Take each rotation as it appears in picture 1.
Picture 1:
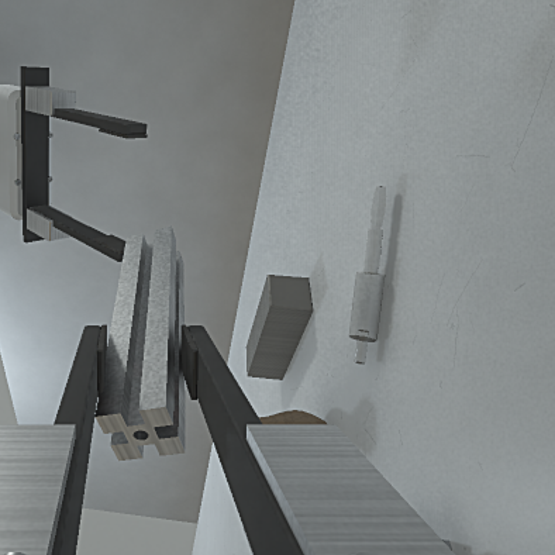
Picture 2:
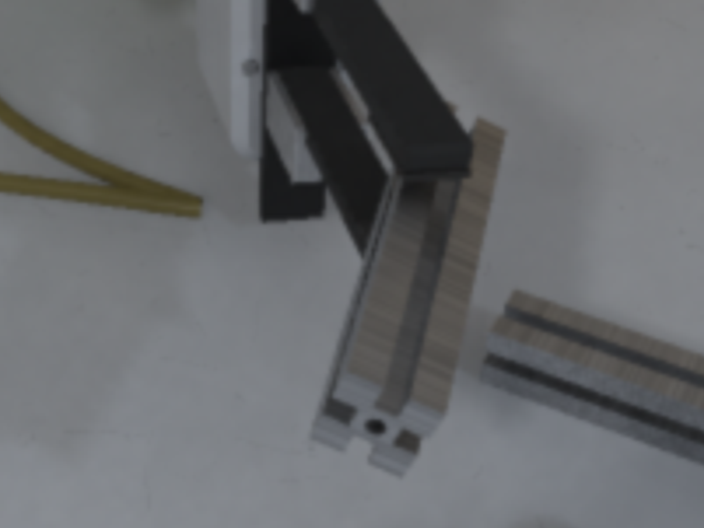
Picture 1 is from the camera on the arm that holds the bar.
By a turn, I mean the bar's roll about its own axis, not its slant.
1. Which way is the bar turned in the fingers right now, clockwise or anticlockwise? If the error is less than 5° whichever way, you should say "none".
Anticlockwise
